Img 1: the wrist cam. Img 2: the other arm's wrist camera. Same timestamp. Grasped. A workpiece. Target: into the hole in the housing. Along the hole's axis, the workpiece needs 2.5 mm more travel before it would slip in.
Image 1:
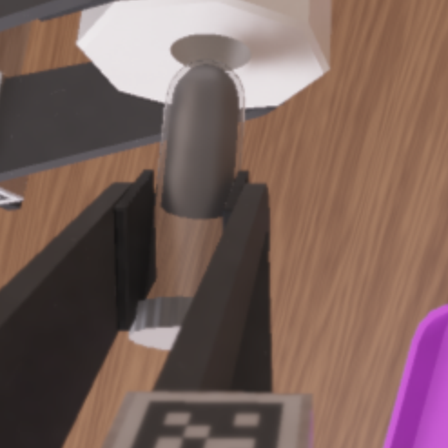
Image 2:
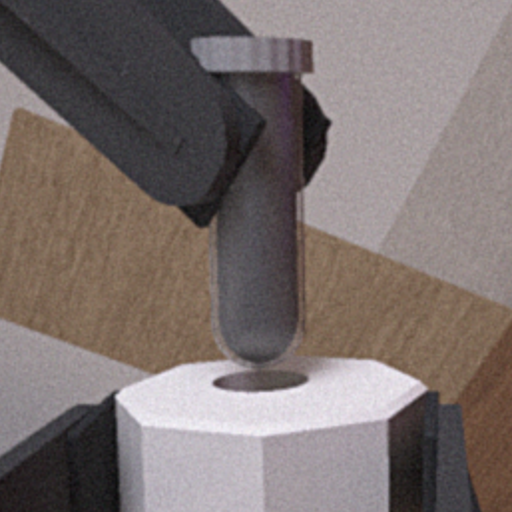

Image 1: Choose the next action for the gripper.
It's lined up and straight, so slide it straight in.

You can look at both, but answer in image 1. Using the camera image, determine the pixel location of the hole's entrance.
[210, 53]

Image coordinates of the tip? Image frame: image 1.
[208, 64]

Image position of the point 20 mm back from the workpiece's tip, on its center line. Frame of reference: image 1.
[200, 158]

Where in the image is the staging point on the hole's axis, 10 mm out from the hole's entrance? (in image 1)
[206, 98]

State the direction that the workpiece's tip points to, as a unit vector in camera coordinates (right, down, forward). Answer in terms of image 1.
[0.02, -0.88, 0.48]

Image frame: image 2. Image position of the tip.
[260, 366]

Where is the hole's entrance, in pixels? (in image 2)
[260, 380]

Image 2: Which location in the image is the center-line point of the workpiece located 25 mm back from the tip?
[256, 218]

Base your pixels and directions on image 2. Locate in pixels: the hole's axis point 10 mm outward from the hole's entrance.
[259, 322]

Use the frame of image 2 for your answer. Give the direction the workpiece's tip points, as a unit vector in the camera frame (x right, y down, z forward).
[0.00, 0.99, 0.13]

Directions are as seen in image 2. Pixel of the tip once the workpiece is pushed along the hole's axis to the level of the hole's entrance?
[260, 381]

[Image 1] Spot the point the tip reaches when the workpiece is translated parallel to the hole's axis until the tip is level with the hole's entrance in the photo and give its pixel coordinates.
[209, 53]

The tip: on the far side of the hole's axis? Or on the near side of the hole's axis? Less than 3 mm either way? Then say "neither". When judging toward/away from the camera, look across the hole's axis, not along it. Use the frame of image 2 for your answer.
neither
